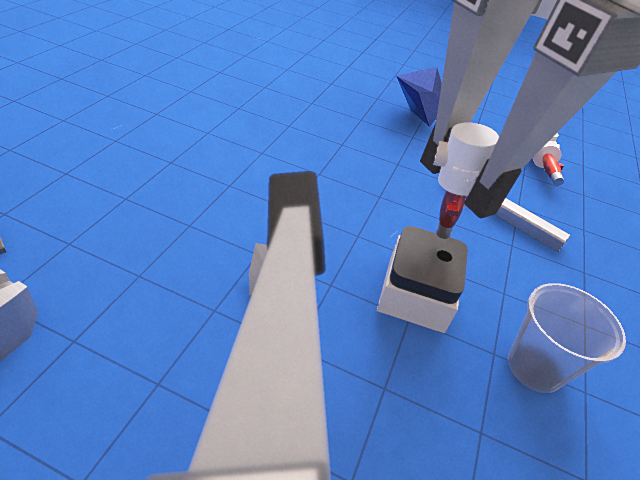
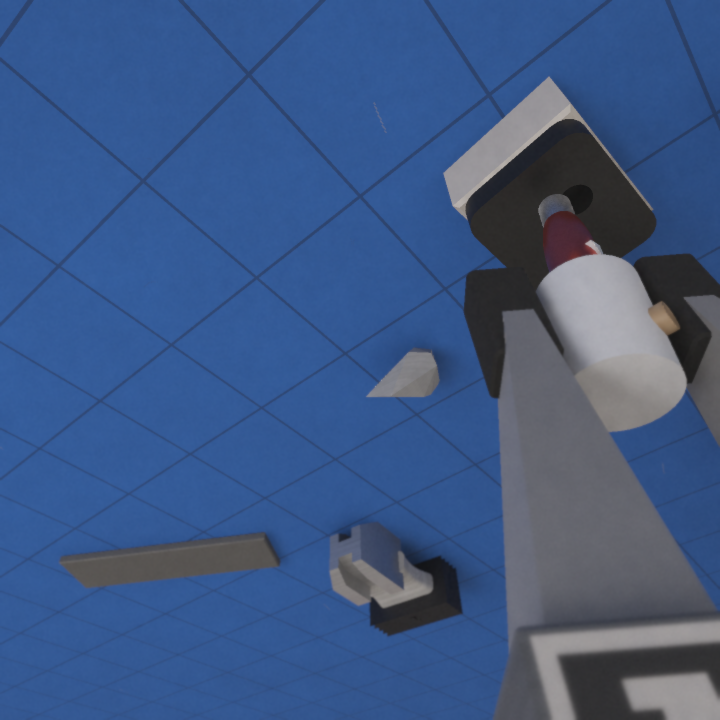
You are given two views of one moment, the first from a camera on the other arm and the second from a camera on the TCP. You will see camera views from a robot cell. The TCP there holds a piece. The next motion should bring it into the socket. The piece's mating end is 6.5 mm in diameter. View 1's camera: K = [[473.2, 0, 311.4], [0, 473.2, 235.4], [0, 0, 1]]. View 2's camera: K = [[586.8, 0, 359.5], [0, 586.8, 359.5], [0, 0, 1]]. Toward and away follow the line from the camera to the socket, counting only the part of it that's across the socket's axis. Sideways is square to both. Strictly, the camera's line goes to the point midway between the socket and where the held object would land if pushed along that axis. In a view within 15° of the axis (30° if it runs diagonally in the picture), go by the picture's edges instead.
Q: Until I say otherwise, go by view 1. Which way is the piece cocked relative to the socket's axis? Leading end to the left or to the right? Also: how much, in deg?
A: right, 5°
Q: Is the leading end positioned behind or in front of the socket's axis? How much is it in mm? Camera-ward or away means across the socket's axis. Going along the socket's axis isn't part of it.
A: behind, 5.6 mm
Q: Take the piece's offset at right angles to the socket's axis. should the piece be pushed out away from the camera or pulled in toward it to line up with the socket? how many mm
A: pulled in toward the camera, 5.6 mm
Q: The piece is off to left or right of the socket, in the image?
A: Left
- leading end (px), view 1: (443, 234)
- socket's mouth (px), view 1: (444, 255)
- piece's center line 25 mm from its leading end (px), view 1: (457, 189)
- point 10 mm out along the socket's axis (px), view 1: (452, 240)
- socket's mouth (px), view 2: (576, 200)
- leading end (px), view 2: (554, 207)
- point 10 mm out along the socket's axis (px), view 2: (590, 223)
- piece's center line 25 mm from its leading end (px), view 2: (581, 283)
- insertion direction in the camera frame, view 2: [-0.02, -0.68, 0.74]
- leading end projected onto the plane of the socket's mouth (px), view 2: (546, 192)
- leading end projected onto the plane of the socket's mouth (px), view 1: (438, 244)
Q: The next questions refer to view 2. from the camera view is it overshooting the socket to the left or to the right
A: to the left
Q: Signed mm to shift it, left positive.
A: -4.3 mm
